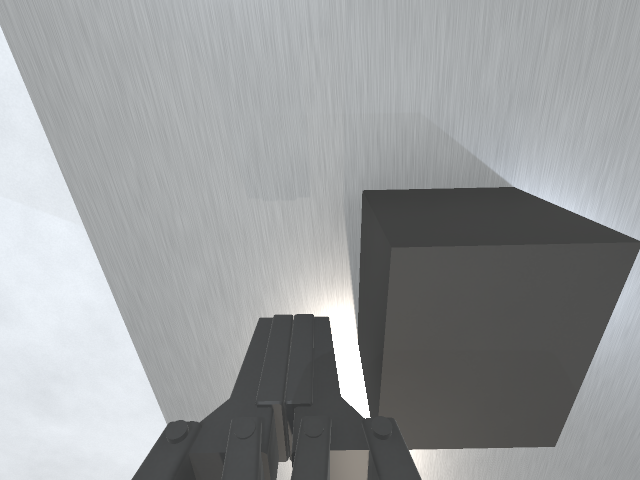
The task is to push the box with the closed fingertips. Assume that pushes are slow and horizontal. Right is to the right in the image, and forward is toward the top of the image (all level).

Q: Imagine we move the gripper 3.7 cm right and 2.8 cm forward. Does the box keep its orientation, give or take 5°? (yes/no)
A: no

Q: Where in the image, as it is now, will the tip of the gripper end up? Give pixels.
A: [406, 272]

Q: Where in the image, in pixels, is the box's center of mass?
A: [450, 307]
